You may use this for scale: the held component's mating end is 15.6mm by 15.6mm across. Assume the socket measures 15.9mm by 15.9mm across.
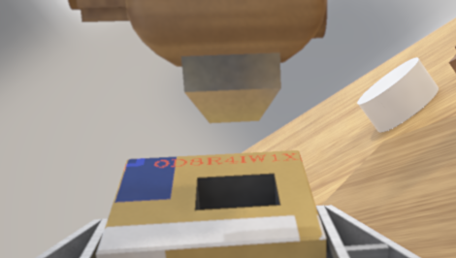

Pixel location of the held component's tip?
[233, 118]
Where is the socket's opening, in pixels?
[236, 190]
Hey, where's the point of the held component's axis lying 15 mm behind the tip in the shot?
[227, 29]
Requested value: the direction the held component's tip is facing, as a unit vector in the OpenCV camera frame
[0.03, 0.95, 0.32]
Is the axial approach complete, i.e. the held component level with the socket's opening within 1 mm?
No
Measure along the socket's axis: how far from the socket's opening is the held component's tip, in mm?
16 mm
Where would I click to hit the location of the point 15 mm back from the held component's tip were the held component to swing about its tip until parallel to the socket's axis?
[227, 30]
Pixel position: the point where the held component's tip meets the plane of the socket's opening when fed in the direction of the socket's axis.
[238, 203]
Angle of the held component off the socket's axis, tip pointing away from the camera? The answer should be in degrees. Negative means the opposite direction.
-9
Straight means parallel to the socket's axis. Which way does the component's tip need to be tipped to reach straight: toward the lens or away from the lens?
Away from the lens, by 9°.
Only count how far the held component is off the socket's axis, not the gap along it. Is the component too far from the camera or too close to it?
Too close to the camera, by 6 mm.
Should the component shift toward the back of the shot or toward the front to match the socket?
Toward the back
